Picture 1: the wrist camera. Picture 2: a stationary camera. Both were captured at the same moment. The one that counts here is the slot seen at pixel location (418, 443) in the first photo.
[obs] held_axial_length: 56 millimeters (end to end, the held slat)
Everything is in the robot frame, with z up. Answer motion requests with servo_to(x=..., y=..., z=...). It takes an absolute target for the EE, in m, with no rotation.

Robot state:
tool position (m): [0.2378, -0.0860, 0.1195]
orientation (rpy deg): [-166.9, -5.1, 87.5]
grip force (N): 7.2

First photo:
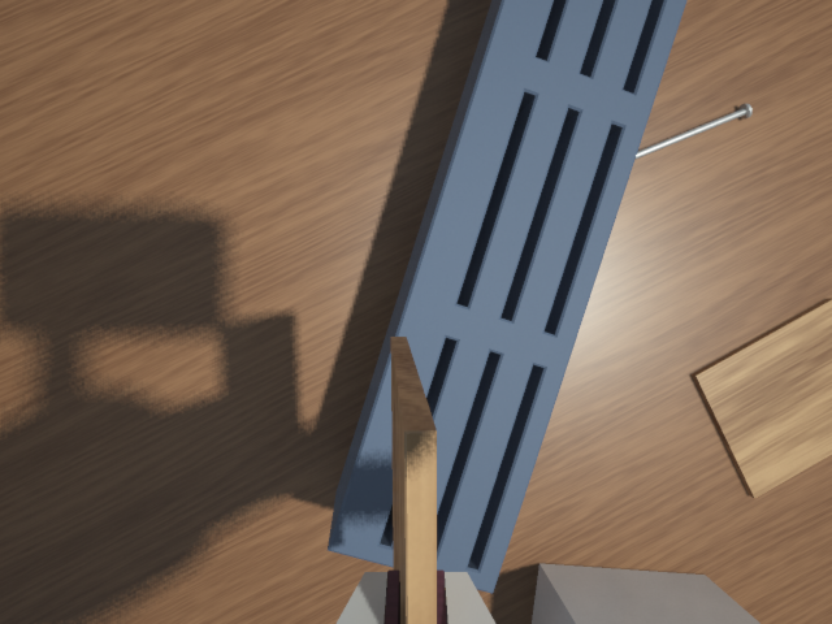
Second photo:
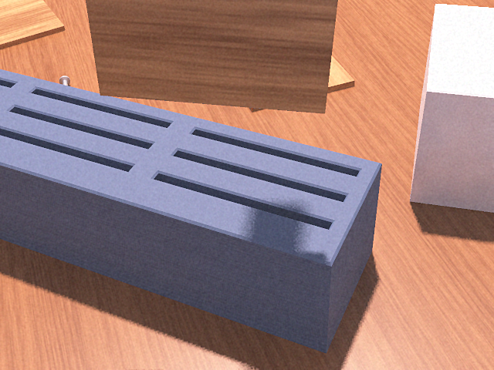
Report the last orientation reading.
[-166.9, -5.1, 87.5]
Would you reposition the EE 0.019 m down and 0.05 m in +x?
servo_to(x=0.2878, y=-0.0860, z=0.1005)
